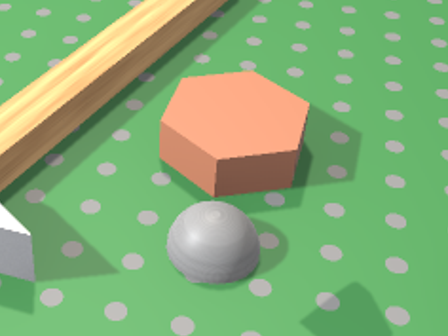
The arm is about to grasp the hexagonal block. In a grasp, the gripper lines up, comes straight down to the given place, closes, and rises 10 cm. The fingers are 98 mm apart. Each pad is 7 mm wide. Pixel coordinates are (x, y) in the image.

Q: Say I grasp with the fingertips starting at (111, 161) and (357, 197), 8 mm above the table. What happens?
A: A finger catches its edge, and pushes it aside.
